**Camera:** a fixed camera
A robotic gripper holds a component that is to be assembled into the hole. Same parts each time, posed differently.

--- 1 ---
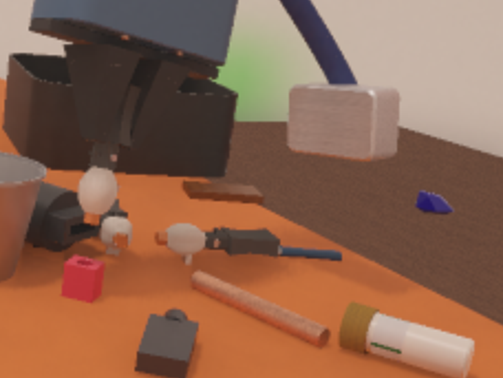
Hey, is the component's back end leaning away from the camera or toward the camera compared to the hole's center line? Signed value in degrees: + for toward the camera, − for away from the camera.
-13.3

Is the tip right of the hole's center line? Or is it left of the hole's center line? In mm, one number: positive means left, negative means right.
-1
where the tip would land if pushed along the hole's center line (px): [86, 263]
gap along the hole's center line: 21 mm

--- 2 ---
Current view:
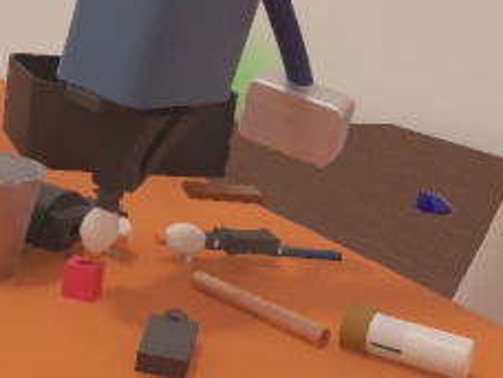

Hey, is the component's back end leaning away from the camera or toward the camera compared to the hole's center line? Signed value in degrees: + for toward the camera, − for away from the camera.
3.4

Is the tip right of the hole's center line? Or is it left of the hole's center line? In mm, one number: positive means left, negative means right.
-3
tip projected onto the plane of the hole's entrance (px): [90, 263]
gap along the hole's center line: 3 mm

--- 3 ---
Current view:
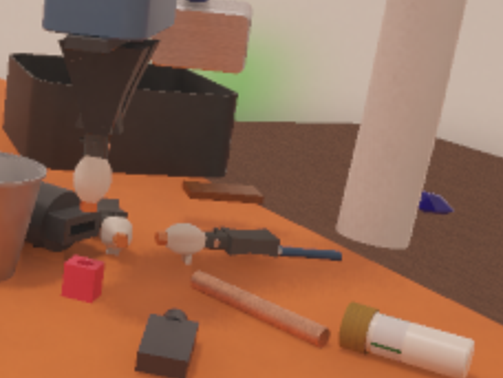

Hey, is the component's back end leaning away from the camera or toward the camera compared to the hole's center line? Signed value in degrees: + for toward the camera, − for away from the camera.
-1.1

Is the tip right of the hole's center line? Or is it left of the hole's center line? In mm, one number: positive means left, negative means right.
1
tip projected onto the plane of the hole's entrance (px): [82, 263]
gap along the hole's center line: 28 mm

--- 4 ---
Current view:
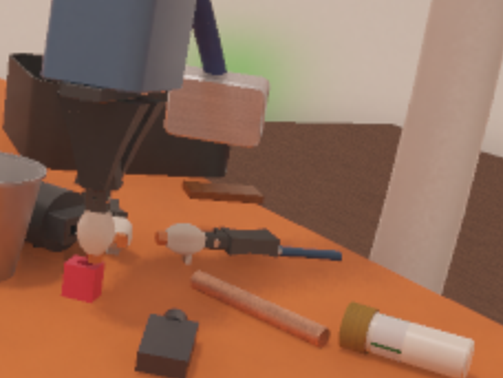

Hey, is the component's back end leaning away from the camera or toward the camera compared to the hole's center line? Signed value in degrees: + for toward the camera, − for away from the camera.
6.9

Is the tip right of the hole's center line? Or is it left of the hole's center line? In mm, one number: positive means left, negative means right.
-4
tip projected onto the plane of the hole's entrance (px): [93, 264]
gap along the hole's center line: 2 mm
